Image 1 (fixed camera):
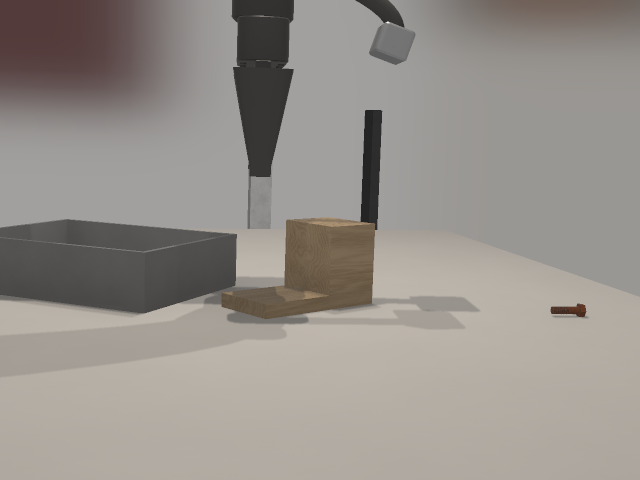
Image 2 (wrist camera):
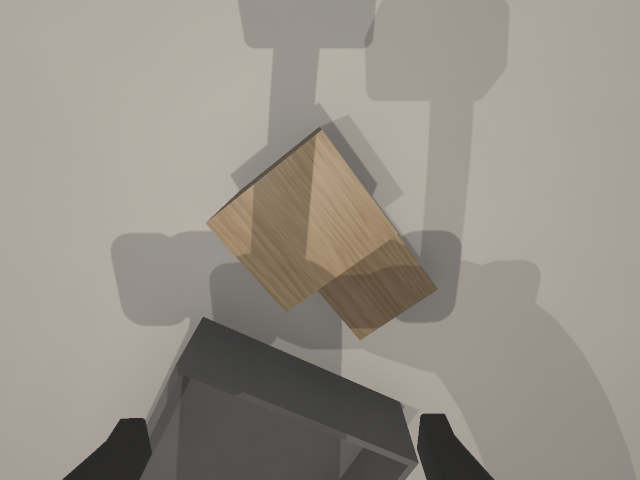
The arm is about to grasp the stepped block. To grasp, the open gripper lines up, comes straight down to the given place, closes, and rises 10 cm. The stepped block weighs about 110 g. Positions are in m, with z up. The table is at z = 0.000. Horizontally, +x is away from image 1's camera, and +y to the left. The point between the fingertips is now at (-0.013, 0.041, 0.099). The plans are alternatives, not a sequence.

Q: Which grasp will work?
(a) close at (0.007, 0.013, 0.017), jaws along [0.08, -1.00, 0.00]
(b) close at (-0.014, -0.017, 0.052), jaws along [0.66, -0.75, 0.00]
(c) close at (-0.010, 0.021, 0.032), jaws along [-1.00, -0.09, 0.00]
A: (b)

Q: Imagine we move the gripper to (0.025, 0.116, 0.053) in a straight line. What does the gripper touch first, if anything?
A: Nothing

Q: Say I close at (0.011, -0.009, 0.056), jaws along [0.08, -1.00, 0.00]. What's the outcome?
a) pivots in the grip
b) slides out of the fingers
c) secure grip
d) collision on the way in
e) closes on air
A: b

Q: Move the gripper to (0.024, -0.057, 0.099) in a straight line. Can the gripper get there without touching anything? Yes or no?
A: Yes

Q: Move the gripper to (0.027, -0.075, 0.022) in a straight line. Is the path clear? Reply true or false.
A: false

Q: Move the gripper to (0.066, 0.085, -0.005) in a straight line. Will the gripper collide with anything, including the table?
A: Yes.
